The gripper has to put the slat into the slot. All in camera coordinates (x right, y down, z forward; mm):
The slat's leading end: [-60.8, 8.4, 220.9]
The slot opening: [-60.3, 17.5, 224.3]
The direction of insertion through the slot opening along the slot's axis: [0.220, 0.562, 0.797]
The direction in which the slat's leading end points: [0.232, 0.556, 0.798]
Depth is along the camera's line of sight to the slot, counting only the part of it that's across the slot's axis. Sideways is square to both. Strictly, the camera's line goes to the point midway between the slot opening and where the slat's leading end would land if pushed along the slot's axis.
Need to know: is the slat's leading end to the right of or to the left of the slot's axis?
Right
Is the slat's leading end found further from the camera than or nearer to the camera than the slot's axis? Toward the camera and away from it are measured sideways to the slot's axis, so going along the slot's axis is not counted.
Further
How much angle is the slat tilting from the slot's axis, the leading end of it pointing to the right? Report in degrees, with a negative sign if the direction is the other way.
+1
